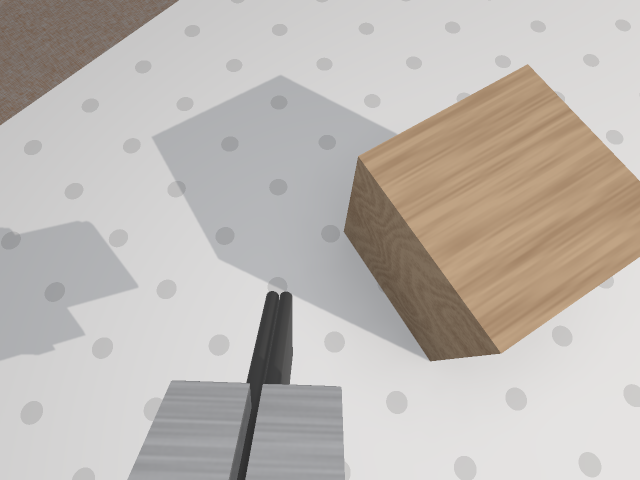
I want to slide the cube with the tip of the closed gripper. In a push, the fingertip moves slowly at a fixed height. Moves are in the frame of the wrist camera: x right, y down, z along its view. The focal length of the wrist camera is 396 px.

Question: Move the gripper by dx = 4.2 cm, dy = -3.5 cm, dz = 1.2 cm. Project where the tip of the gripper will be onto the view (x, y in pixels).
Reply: (425, 199)

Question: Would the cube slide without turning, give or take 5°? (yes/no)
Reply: no
